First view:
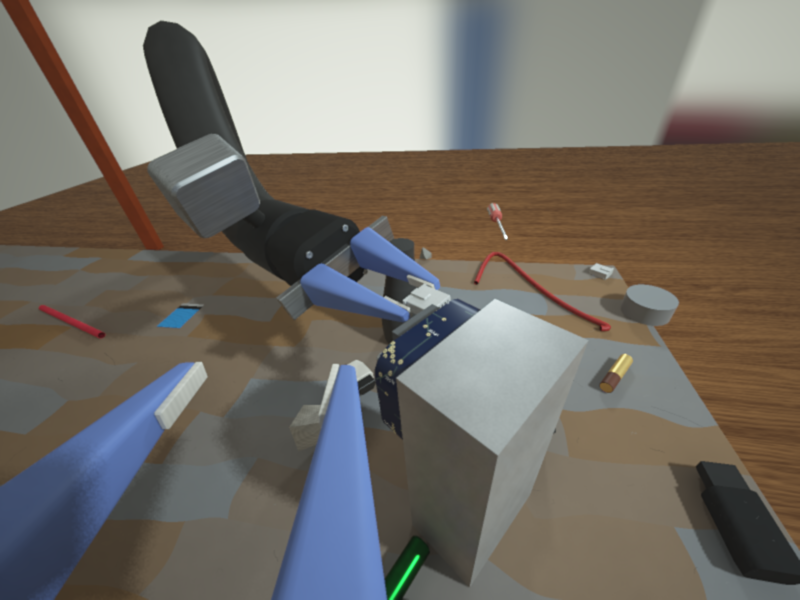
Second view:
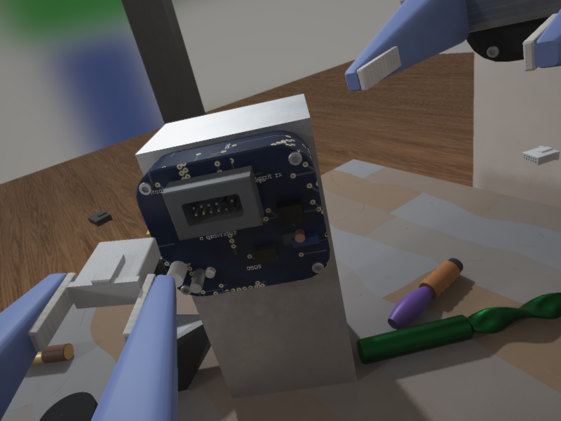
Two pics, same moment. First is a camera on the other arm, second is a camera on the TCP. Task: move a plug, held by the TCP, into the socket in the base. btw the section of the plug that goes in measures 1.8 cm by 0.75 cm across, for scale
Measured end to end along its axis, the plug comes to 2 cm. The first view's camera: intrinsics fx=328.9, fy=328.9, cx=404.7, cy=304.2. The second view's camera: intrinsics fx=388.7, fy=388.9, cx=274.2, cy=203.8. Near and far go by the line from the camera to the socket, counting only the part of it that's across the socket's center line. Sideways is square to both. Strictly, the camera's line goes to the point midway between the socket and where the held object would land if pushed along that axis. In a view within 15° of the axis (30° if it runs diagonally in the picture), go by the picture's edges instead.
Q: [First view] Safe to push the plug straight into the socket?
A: No. Tilt the plug's rear end 3° toward the top of the picture and 3° toward the viewer, pivoting on its leading end. Twist it 6° anticlockwise, as seen from its rear end. Move the plug 17.2 mm toward the bottom of the picture and 22.5 mm toward the viewer. Then push it straight in.
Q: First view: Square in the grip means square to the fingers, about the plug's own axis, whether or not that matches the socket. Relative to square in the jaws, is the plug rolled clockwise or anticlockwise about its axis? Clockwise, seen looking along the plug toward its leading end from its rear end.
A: anticlockwise
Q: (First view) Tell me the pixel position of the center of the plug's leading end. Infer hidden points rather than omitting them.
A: (441, 308)
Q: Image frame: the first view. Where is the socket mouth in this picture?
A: (413, 330)
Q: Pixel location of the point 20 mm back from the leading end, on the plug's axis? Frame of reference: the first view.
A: (415, 297)
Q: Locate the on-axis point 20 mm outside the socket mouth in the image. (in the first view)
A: (386, 313)
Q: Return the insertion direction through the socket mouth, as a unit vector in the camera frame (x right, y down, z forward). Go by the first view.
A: [0.71, 0.39, -0.59]
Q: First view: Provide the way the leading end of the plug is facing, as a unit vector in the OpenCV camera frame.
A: [0.70, 0.33, -0.63]
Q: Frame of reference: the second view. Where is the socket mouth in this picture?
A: (213, 210)
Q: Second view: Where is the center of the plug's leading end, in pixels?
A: (130, 248)
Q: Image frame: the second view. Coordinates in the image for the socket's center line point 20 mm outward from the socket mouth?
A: (201, 245)
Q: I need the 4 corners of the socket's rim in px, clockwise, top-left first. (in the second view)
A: (180, 204), (238, 193), (244, 216), (188, 226)
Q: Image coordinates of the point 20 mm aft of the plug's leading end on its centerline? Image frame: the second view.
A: (107, 294)
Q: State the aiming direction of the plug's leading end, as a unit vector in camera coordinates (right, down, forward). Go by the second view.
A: [0.00, -0.51, 0.86]
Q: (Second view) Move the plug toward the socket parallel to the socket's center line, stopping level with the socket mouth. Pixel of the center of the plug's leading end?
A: (136, 239)
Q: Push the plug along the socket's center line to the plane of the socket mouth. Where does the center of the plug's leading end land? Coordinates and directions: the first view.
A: (448, 312)
